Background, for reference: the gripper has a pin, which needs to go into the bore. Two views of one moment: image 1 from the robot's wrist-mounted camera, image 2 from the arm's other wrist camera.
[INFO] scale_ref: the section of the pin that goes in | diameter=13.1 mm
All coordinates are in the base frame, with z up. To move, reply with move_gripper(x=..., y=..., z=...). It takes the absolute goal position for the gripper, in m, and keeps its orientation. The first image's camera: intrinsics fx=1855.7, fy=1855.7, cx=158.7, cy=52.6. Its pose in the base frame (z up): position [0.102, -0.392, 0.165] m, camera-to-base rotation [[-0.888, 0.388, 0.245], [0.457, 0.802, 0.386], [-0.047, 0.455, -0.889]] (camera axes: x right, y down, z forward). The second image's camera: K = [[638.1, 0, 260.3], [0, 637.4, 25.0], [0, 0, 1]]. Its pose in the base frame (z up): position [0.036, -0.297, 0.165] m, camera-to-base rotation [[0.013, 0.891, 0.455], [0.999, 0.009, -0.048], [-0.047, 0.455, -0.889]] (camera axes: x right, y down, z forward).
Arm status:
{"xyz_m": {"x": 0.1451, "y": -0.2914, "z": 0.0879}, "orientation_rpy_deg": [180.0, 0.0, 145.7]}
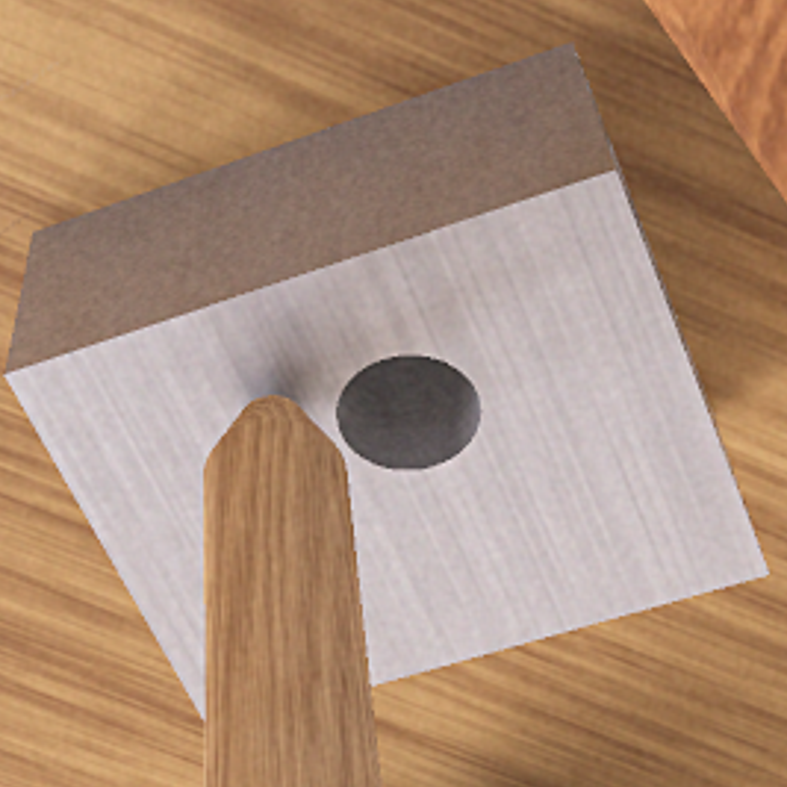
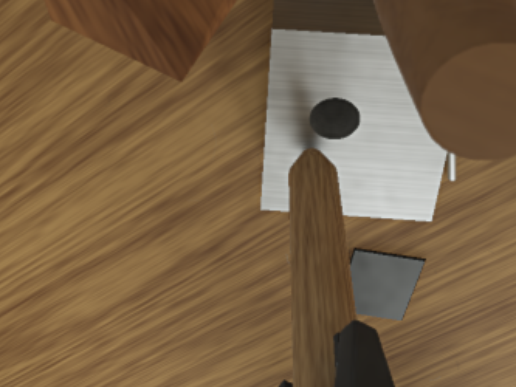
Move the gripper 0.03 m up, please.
move_gripper(x=0.1451, y=-0.2914, z=0.1179)
